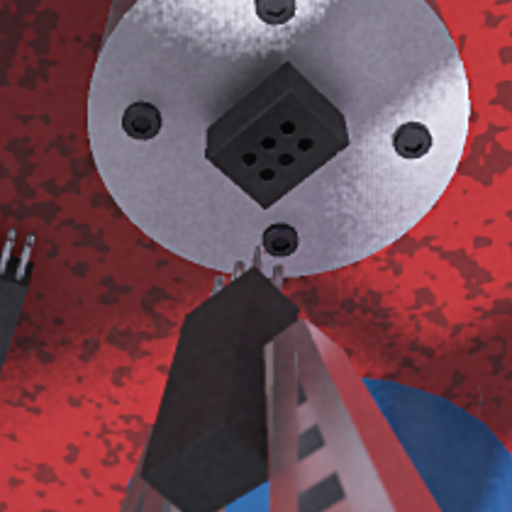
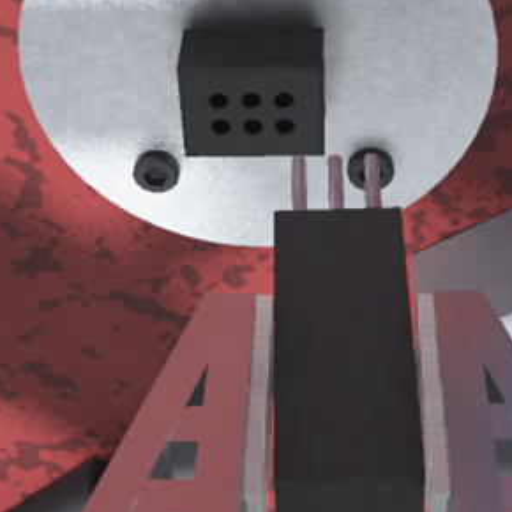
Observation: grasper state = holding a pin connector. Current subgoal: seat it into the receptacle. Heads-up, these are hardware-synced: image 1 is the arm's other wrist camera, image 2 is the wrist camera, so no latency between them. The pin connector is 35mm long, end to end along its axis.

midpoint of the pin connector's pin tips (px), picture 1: (249, 274)
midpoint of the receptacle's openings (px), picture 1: (277, 152)
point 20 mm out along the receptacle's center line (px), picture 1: (283, 240)
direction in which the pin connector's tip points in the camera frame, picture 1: [0.12, -0.47, 0.87]
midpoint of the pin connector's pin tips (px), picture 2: (335, 171)
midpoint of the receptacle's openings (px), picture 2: (252, 114)
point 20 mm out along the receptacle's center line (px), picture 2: (241, 237)
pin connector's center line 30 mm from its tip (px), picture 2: (347, 446)
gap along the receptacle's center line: 14.9 mm
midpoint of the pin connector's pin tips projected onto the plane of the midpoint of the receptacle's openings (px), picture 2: (334, 85)
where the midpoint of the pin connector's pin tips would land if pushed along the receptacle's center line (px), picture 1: (248, 207)
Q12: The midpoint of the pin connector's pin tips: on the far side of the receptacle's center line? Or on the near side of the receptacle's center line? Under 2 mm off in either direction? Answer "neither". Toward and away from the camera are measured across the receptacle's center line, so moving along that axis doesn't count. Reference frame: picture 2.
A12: near side
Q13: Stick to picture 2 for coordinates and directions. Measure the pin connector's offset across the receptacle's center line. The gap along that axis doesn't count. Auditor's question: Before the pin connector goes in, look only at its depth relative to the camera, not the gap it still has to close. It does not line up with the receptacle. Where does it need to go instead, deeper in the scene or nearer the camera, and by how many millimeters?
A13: Deeper in the scene, 4.4 mm
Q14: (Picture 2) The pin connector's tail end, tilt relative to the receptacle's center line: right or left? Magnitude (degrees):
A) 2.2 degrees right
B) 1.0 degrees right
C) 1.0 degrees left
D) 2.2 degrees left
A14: A
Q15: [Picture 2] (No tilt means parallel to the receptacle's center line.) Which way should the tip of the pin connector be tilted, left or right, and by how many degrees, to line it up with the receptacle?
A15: Right, 2.2 degrees
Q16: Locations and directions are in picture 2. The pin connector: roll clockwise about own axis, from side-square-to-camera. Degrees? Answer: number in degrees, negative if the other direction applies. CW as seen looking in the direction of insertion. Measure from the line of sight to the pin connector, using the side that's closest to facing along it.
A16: 1.2
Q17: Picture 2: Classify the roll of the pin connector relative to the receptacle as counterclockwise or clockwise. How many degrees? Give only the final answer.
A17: 0.0 degrees
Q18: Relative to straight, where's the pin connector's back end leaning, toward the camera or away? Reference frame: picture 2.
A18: It's leaning away from the camera.
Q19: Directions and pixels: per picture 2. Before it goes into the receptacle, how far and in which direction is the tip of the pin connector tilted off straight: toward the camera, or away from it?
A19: 8.2° toward the camera
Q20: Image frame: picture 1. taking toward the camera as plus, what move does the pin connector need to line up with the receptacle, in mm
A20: +8.8 mm
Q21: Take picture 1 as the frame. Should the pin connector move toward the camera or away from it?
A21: toward
